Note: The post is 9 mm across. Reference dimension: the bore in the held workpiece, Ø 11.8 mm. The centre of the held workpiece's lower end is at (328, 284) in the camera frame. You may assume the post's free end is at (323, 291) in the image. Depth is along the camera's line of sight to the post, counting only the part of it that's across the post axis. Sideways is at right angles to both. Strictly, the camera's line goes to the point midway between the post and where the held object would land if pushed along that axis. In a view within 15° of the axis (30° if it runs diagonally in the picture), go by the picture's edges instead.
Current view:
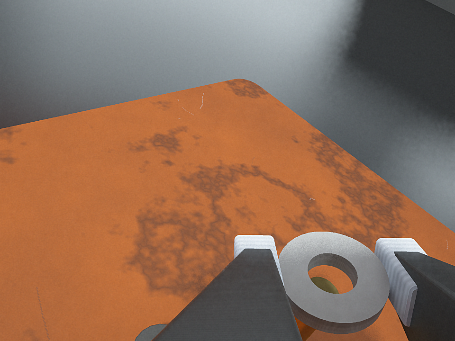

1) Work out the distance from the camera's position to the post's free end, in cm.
11.2 cm

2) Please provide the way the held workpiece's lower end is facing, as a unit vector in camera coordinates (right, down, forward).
[-0.02, 0.77, 0.63]

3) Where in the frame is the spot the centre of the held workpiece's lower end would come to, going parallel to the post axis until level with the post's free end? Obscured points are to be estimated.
(321, 293)

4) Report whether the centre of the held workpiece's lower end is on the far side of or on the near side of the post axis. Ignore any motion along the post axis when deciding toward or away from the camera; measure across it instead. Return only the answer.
near side

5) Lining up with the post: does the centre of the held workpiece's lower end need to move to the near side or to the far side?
far side

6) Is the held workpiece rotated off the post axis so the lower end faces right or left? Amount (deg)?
13.0 degrees right

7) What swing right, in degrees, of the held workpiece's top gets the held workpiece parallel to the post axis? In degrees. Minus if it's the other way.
13.0
